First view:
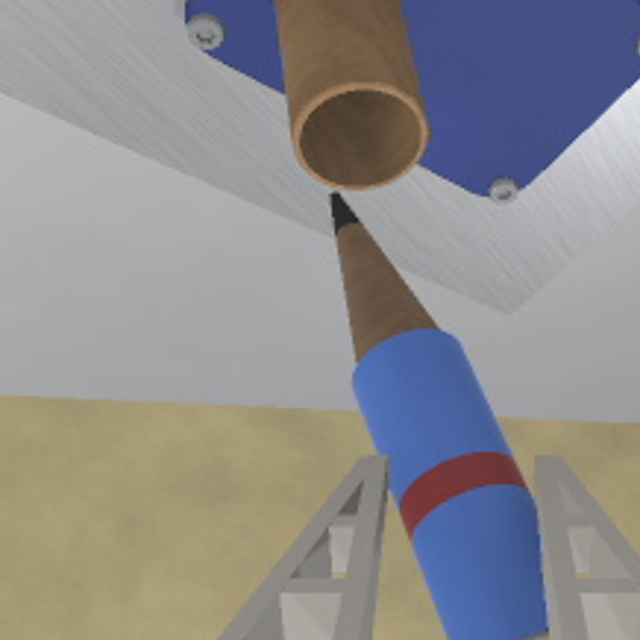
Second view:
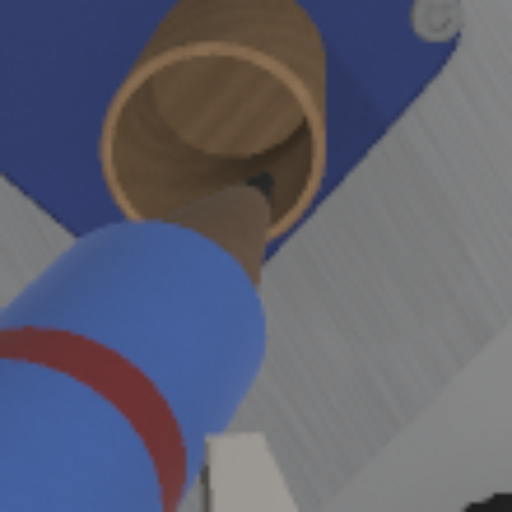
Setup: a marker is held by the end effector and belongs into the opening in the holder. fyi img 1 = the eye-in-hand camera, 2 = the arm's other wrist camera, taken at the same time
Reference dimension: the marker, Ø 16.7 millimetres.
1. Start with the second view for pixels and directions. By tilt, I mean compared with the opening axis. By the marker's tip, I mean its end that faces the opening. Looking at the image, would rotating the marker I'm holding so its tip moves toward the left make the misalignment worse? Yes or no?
No
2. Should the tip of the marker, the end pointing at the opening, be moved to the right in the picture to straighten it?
No
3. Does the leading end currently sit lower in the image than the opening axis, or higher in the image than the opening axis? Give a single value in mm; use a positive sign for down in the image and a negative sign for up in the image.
-0.2
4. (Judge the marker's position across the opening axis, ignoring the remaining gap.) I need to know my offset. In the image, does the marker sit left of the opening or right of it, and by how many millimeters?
Right of it, 5.8 mm
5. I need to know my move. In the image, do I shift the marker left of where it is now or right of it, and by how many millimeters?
Left of it, 5.8 mm
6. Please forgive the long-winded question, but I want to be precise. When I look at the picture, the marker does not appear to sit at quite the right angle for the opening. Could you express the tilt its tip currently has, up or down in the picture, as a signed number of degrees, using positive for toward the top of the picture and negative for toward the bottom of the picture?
+1.7°
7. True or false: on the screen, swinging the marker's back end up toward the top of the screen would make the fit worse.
False
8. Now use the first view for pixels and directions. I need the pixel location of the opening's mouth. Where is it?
(361, 140)
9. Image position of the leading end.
(334, 195)
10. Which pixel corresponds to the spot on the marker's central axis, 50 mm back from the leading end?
(435, 434)
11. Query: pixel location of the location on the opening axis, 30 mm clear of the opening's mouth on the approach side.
(384, 273)
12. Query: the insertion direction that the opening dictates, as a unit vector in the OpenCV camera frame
[-0.17, -0.83, 0.53]
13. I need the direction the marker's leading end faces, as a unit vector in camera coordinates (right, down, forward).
[-0.34, -0.78, 0.53]
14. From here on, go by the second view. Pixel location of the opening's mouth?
(212, 151)
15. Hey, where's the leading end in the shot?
(265, 180)
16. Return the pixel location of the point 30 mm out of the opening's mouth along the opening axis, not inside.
(186, 237)
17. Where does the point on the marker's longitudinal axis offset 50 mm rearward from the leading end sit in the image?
(100, 390)
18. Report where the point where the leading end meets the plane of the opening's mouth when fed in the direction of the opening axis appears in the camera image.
(269, 150)
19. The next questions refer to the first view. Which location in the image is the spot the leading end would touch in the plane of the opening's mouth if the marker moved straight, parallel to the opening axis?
(326, 145)
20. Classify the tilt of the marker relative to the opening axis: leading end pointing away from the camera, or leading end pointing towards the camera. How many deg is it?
Away, 1.4 degrees
